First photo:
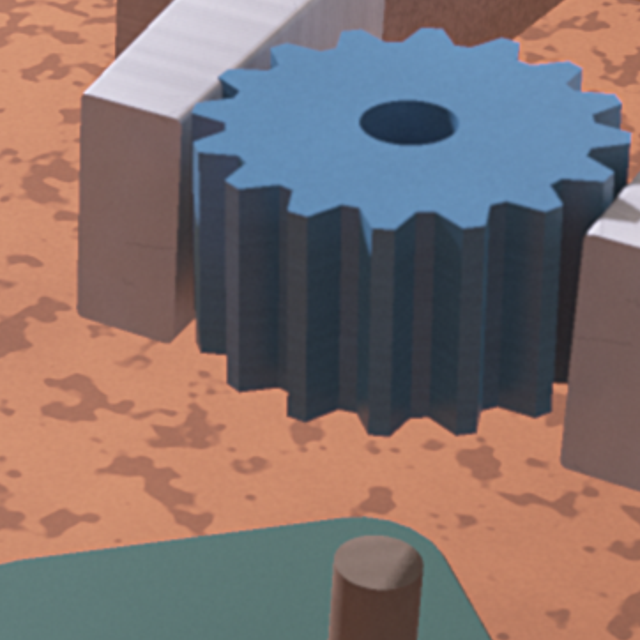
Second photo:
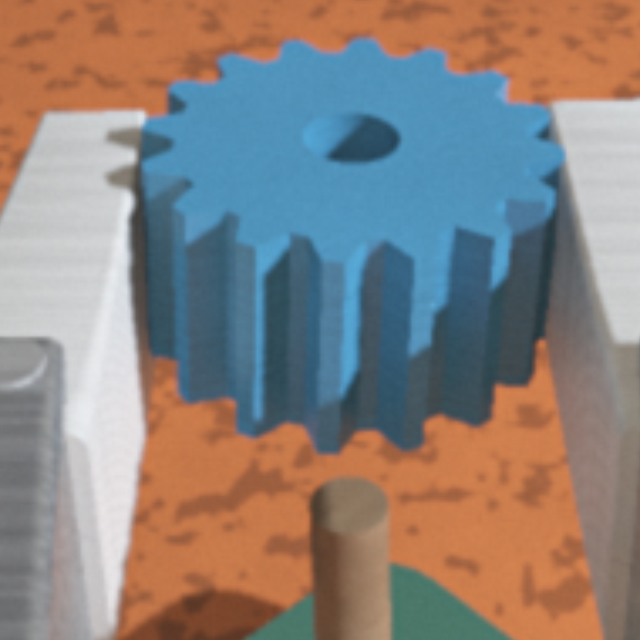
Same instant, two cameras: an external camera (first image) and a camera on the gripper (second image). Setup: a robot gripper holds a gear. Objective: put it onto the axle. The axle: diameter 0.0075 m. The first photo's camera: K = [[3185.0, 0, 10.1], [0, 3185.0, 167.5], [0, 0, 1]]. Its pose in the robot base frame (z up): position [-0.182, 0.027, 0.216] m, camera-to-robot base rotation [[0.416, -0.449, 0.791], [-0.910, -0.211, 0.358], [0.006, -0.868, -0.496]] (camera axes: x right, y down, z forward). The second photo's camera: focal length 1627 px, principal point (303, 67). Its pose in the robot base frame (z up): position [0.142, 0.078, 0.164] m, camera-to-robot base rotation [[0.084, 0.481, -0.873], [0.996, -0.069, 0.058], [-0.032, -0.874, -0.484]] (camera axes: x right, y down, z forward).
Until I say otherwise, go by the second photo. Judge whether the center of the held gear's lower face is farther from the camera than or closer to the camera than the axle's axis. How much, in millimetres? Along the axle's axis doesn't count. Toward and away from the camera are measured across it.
Closer, 1.5 mm
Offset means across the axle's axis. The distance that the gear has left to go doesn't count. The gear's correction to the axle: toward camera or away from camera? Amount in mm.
Away from camera, 1.5 mm.
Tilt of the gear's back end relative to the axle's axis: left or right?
Right
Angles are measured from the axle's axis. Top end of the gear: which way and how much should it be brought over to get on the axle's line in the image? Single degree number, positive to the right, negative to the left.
-2.9°
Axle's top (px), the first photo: (378, 562)
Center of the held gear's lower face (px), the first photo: (404, 322)
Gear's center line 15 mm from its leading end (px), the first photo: (408, 159)
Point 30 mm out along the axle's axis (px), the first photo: (402, 257)
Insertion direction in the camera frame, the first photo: [-0.01, 0.87, 0.50]
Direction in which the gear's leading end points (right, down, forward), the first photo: [0.04, 0.88, 0.47]
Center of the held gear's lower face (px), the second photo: (344, 318)
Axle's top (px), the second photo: (348, 504)
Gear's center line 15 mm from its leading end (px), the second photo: (350, 171)
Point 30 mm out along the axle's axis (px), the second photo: (342, 241)
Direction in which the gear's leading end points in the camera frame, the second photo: [-0.02, 0.87, 0.49]
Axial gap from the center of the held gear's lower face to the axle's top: 23.0 mm
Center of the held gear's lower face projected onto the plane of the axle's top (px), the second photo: (349, 516)
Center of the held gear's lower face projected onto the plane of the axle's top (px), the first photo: (385, 552)
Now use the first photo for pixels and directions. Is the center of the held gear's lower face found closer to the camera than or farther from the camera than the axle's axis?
Farther
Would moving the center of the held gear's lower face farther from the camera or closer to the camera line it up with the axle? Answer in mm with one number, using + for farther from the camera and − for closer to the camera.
-1.4
